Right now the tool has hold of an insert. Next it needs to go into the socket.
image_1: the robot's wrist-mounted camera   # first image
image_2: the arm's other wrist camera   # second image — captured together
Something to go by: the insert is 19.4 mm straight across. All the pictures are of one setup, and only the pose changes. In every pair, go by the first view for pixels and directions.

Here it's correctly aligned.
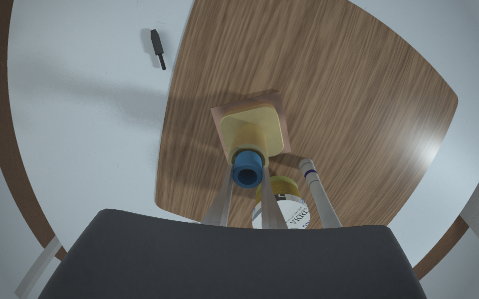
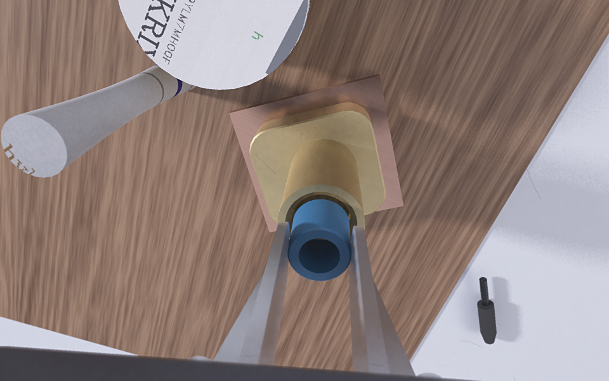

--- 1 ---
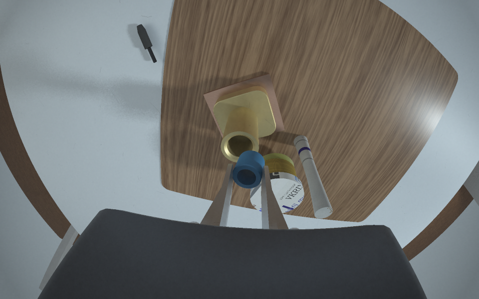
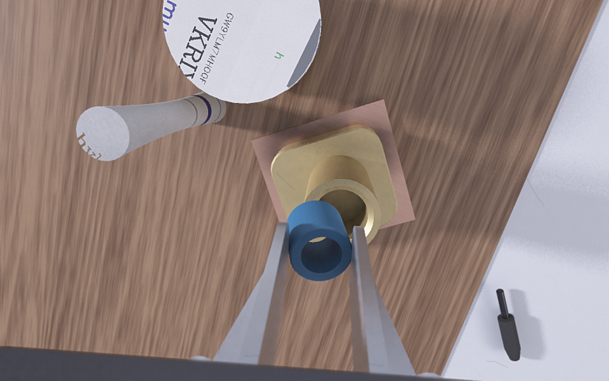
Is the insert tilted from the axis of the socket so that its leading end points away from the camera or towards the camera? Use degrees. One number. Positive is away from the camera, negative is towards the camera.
6.6
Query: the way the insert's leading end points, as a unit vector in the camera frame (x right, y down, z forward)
[0.22, -0.46, 0.86]

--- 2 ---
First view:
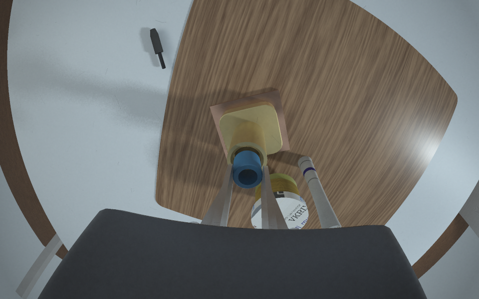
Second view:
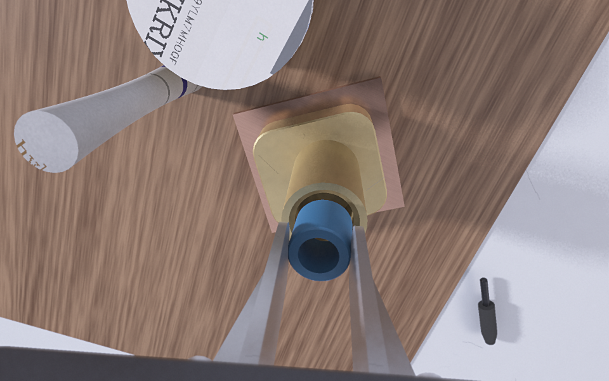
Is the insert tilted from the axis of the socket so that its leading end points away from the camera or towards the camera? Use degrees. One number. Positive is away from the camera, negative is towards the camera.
0.0
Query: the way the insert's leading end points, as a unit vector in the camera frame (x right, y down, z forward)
[0.00, -0.44, 0.90]

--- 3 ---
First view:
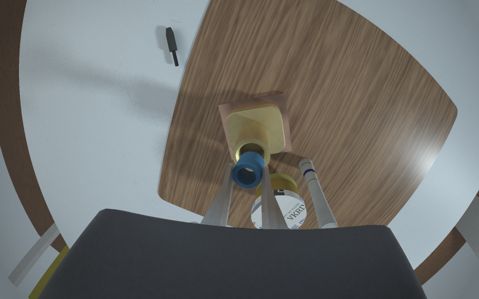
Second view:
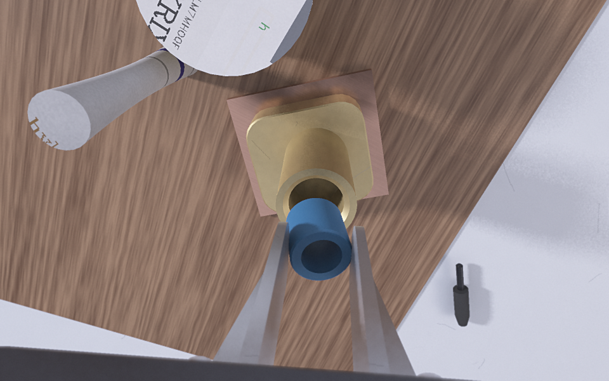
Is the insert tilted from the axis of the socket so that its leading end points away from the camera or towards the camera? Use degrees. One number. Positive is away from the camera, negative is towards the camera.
2.1
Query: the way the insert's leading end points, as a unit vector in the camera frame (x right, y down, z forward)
[0.22, -0.36, 0.90]
